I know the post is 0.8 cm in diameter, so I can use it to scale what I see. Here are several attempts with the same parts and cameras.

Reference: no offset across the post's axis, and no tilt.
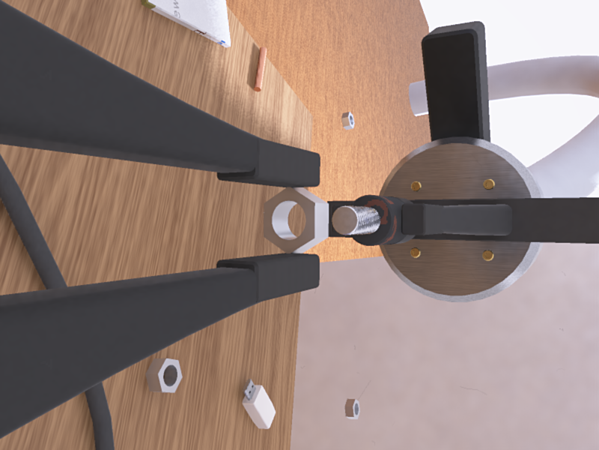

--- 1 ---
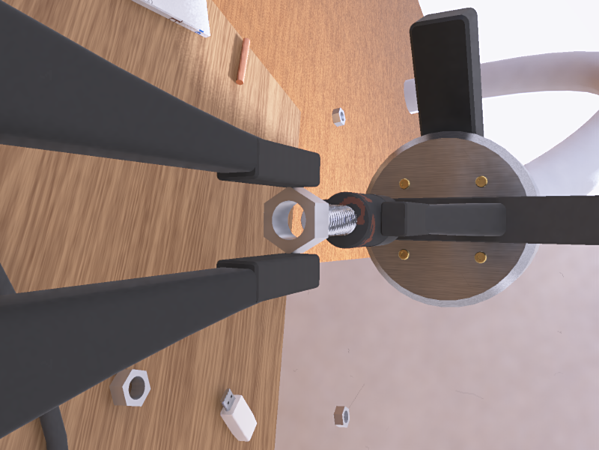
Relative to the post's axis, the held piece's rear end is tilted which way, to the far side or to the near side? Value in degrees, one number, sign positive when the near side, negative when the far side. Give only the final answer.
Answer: 0
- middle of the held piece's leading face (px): [303, 220]
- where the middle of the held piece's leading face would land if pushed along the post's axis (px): [314, 220]

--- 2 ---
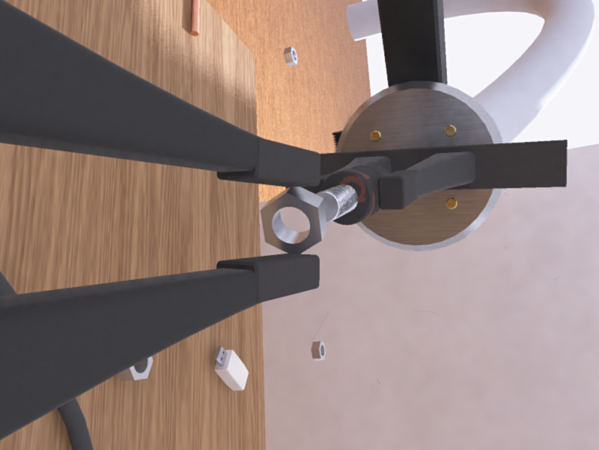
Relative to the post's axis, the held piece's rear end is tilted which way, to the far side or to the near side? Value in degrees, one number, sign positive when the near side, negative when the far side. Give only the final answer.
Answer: +4
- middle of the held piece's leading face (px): [298, 214]
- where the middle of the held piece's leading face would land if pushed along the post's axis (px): [316, 207]

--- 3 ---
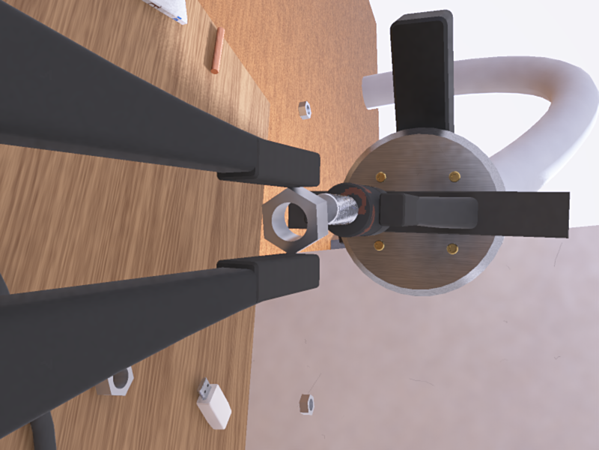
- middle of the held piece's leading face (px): [301, 217]
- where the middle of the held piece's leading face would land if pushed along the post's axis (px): [318, 217]
